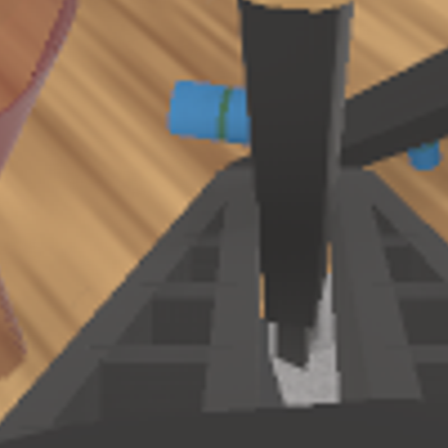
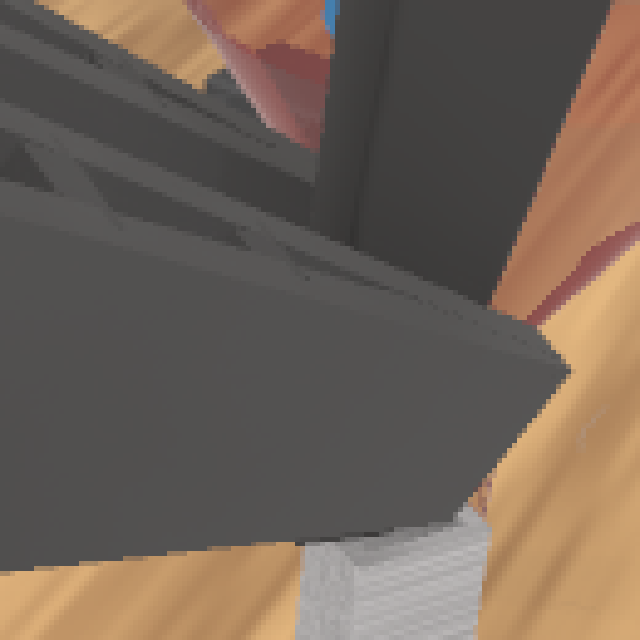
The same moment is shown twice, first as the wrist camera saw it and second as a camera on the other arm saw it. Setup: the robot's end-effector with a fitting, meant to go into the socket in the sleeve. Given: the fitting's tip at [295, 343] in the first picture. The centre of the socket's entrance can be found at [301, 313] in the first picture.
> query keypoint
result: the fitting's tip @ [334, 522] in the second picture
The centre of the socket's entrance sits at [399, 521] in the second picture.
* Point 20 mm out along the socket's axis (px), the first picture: [265, 182]
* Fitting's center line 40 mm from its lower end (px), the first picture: [300, 54]
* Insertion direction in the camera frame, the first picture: [0.19, 0.79, 0.58]
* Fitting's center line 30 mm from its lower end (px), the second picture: [432, 145]
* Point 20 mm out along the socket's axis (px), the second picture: [434, 253]
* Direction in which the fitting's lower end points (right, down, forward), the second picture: [-0.07, 0.69, 0.72]
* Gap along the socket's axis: 1.2 mm
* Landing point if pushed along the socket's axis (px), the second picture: [332, 536]
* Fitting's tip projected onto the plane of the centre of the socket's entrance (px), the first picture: [297, 351]
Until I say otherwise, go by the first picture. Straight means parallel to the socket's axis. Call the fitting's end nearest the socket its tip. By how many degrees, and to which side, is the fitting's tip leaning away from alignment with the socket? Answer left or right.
11 degrees, left
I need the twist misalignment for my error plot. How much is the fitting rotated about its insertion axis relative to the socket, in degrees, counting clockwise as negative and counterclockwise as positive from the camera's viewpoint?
-11°
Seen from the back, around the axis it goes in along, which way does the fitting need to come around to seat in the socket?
Counterclockwise
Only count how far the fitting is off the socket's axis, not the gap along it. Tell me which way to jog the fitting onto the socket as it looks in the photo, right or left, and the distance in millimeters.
Right, 1.4 millimeters
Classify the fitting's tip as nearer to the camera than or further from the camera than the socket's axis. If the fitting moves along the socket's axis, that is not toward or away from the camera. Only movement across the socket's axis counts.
Nearer
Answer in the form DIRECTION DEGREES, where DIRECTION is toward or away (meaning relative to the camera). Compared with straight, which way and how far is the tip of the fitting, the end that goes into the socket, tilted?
away 3
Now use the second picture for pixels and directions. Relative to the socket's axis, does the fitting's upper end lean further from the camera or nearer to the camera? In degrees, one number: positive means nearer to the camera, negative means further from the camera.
9
